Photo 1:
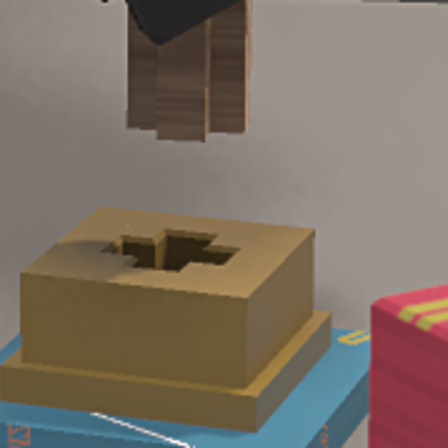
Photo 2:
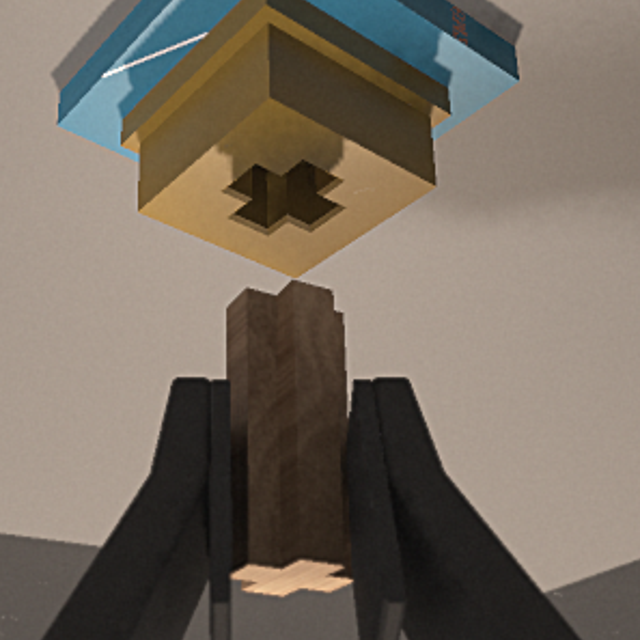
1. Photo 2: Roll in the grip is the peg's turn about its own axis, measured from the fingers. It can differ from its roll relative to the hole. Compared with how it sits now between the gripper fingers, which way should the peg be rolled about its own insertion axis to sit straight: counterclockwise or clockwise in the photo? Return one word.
counterclockwise
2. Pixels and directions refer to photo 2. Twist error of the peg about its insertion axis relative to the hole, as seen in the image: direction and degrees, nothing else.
counterclockwise 10.7°
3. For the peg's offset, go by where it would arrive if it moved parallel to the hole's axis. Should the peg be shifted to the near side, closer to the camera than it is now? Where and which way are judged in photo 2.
Yes
